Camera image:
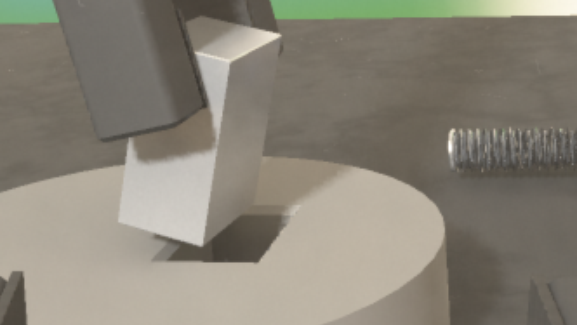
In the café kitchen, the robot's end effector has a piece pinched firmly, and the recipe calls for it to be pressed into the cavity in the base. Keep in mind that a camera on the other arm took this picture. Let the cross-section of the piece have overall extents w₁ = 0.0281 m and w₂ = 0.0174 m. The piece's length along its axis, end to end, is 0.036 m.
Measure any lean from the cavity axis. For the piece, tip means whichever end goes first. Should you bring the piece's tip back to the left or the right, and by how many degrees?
The right, 14°
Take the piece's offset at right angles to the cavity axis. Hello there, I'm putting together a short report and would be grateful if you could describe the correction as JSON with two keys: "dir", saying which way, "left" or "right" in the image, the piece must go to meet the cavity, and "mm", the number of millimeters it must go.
{"dir": "right", "mm": 7.6}
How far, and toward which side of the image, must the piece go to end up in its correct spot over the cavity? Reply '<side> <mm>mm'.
right 7.6mm
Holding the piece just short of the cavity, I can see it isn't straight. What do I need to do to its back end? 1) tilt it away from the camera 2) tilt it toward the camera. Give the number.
1
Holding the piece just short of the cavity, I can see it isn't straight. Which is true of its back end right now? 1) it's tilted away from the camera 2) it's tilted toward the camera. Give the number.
2
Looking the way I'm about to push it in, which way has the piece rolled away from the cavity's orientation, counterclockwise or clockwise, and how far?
Clockwise, 4°.
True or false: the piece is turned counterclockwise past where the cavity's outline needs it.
False
